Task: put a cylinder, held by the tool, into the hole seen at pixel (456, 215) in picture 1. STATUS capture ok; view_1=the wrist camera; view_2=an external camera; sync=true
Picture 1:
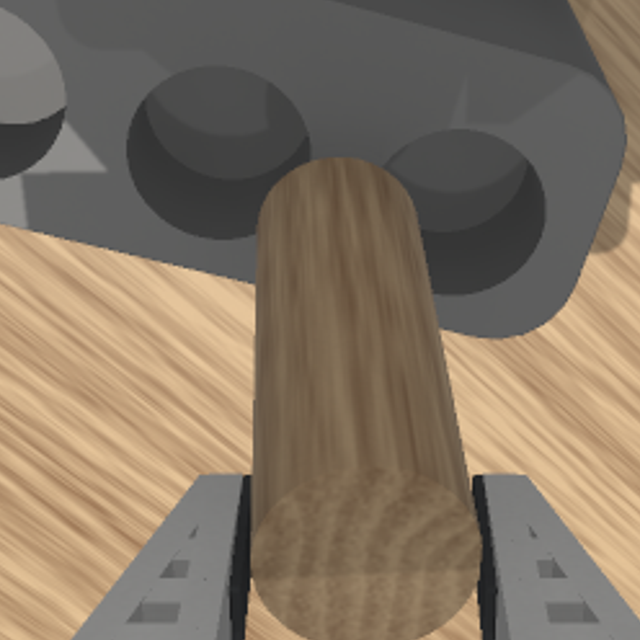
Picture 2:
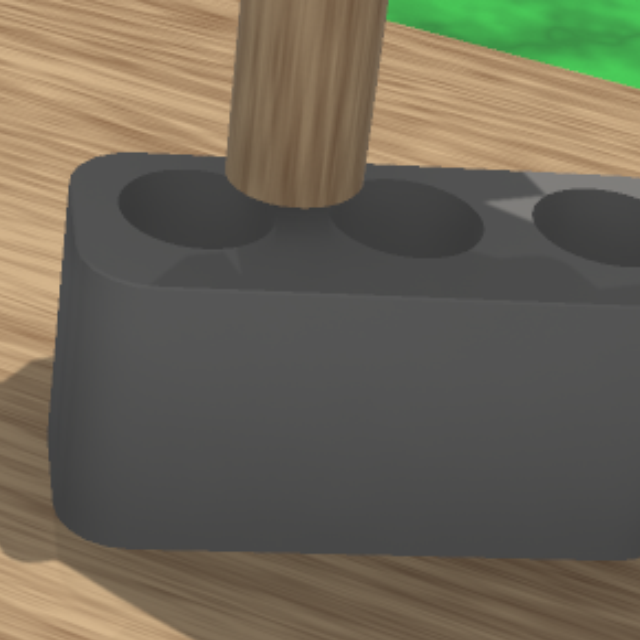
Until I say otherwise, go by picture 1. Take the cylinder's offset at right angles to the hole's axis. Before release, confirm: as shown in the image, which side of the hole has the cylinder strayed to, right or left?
Left

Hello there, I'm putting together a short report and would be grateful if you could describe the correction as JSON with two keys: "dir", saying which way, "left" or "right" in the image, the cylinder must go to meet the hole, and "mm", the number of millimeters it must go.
{"dir": "right", "mm": 15.4}

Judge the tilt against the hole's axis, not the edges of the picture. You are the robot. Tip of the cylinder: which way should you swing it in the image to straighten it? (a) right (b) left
a
